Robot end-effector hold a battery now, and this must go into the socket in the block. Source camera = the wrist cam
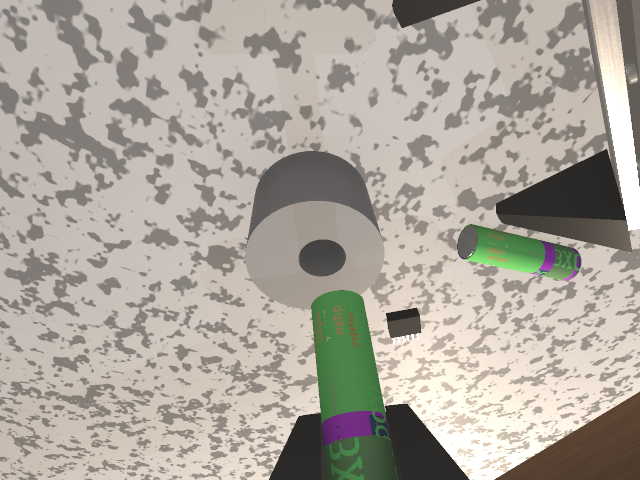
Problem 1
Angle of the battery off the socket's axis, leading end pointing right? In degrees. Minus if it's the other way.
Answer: -1
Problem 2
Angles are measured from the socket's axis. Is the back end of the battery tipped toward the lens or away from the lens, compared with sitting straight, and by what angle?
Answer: Away from the lens, 13°
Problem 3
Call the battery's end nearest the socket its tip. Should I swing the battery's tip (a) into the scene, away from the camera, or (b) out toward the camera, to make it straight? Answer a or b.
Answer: a
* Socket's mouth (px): (322, 258)
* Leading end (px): (337, 304)
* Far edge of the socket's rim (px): (324, 276)
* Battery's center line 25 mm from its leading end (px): (345, 364)
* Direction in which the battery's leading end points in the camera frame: [-0.09, -0.75, 0.65]
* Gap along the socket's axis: 2.9 cm
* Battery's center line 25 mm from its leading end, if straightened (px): (343, 356)
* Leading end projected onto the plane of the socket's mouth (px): (331, 258)
